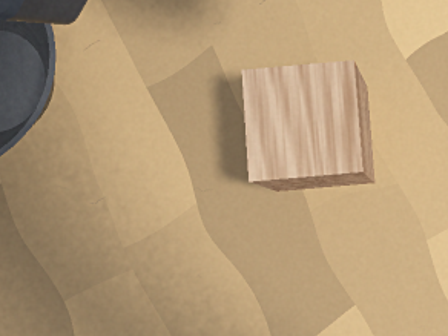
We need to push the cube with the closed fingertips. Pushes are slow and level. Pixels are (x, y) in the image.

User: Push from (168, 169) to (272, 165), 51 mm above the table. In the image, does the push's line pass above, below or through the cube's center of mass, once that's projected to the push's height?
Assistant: Below it

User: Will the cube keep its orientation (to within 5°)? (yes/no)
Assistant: no
